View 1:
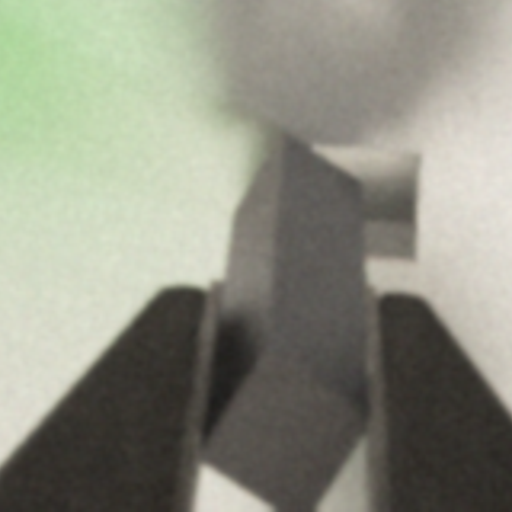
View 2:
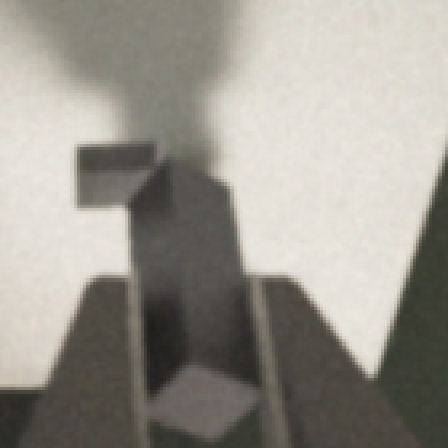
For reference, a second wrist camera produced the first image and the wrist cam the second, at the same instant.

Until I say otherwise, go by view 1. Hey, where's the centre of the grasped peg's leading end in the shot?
[297, 194]
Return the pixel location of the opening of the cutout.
[367, 205]
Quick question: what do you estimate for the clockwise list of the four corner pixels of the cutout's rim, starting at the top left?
[317, 148], [422, 154], [417, 262], [312, 255]
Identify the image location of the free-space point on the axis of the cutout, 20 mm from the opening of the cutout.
[365, 387]
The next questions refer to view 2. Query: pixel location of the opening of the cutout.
[119, 177]
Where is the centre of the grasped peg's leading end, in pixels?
[178, 195]
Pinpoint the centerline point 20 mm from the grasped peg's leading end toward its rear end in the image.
[197, 363]
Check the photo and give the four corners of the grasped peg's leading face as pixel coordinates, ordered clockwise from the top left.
[167, 154], [232, 184], [188, 232], [125, 205]
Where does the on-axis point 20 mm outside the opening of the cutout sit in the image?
[139, 346]
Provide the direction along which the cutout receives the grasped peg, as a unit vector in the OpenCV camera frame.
[-0.04, -0.69, 0.73]
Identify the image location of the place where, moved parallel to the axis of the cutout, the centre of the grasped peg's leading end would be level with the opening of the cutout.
[176, 184]
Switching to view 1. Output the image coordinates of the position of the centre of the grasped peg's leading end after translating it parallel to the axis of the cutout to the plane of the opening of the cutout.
[298, 185]
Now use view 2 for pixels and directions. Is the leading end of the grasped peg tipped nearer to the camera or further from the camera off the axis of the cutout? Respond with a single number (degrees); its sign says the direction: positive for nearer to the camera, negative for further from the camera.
-2
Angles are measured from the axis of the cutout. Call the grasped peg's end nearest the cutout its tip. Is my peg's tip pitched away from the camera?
Yes.
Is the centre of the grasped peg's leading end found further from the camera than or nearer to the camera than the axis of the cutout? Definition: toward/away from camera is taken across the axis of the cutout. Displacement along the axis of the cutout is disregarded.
Further
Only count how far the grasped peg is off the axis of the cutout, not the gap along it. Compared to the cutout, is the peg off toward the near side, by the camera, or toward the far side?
Toward the far side, 2.0 mm.
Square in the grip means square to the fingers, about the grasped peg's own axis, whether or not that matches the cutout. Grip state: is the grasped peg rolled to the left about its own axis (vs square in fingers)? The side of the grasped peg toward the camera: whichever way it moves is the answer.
No
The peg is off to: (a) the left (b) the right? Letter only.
b
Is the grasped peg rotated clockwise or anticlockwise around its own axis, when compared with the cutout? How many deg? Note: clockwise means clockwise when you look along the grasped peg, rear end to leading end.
Clockwise, 30 deg
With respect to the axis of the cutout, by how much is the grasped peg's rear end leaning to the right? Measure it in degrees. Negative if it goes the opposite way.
-2
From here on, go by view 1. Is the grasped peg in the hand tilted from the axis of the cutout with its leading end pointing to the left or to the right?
Left
